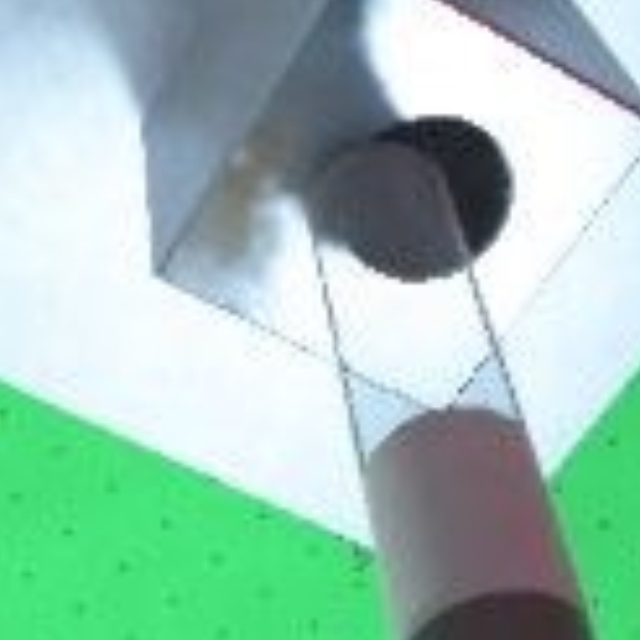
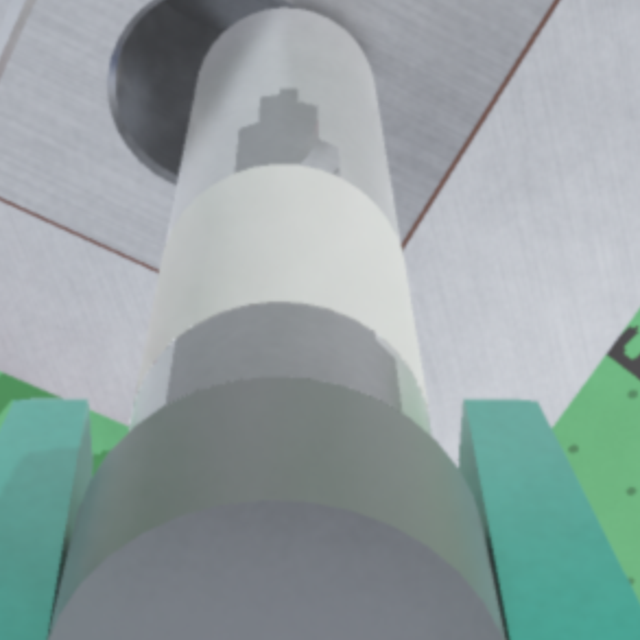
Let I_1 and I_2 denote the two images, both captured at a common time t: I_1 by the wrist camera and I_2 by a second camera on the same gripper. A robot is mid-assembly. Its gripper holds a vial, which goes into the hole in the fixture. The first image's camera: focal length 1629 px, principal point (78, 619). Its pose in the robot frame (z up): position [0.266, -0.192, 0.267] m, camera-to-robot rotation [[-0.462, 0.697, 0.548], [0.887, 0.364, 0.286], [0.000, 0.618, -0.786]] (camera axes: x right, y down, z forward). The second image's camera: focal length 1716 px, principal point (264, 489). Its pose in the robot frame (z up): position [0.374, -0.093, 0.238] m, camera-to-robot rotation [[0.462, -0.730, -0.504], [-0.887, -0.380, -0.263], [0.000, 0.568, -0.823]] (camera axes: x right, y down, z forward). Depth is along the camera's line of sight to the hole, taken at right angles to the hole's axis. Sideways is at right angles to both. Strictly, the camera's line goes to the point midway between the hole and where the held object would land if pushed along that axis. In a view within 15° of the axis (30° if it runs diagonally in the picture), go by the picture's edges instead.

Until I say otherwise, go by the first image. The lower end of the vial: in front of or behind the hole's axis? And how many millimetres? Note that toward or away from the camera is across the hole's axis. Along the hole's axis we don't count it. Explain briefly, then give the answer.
The first image: tip at (375, 204), hole at (426, 200)
The second image: tip at (285, 96), hole at (219, 90)
Let g be the gap along the axis, d the offset away from the first image's camera, and s the offset to the right in the first image
s ≈ -5.5 mm
In the first image it looks -2.1 mm out along the axis: 0.45 g + 0.9 d + 0.03 s = -2.1
In the second image it looks 0.1 mm out along the axis: 0.37 g - 0.81 d + 0.45 s = 0.1
Solving: g = 1.1 mm, d = -2.7 mm
So: In front, 2.7 mm
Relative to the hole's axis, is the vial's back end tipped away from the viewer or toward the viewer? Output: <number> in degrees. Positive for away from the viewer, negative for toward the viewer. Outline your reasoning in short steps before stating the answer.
Tip at (375, 204)
50 mm back along its center line: (450, 479)
If it were straight, that would be at (451, 427)
The difference has a component of 50.5 px away from the viewer
At about 8.67 px/mm, that's 50.5 / 8.67 = 5.8 mm
Its back end leans asin(5.8 / 50) = 7° that way, so its tip points toward the viewer
So: 7
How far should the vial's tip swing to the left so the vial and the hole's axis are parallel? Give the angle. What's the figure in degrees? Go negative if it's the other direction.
2
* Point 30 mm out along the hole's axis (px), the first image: (474, 321)
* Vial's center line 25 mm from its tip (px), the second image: (284, 176)
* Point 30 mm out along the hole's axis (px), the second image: (211, 232)
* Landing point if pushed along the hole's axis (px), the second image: (285, 91)
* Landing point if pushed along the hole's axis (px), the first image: (374, 200)
